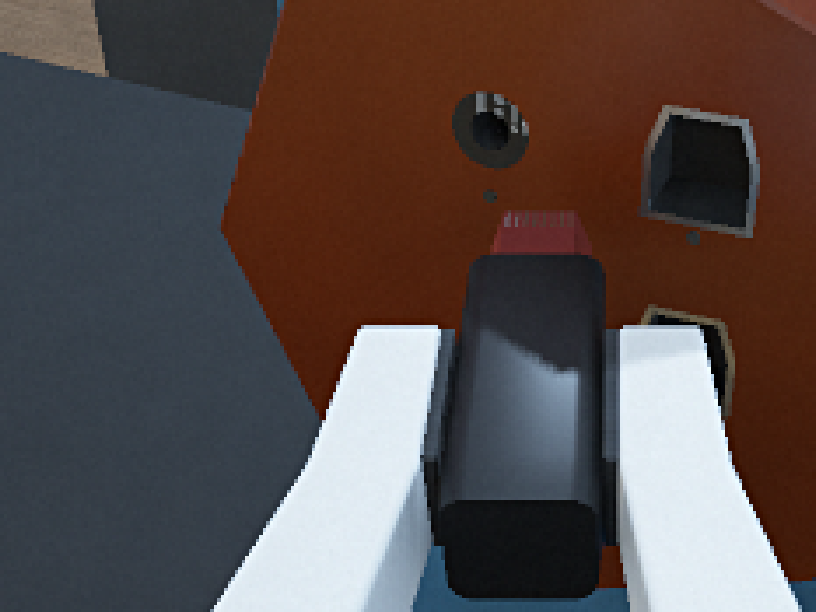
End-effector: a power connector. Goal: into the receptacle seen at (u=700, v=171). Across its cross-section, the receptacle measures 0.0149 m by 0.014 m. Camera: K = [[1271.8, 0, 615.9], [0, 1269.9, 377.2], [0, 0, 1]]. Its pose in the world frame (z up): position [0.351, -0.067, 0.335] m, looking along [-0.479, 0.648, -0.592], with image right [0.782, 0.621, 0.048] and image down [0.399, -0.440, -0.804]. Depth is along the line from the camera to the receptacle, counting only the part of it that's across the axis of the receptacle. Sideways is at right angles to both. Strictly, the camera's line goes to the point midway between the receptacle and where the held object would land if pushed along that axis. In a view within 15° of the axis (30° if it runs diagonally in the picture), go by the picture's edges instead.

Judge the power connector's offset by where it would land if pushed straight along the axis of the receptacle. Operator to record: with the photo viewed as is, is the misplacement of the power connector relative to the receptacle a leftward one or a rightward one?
Leftward
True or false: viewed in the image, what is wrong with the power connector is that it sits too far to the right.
False
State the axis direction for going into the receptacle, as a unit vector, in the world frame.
[-0.35, 0.94, 0.00]
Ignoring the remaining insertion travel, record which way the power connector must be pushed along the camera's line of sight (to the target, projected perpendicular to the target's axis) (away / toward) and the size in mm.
Toward, 18 mm
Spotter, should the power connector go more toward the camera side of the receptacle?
Yes
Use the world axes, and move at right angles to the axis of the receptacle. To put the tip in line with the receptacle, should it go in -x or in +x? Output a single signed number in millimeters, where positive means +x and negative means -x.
17
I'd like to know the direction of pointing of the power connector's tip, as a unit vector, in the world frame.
[-0.62, 0.78, 0.09]
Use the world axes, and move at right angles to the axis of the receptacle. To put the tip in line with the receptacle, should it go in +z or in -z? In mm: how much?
+z, 11 mm
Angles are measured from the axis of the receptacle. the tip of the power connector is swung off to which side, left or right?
left
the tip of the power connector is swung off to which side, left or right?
left
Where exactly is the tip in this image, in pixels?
(542, 254)
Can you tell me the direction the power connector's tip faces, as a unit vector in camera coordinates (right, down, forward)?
[0.00, -0.66, 0.75]
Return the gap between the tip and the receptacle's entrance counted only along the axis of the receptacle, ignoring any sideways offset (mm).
12 mm
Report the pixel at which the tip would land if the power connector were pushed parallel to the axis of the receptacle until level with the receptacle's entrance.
(572, 215)
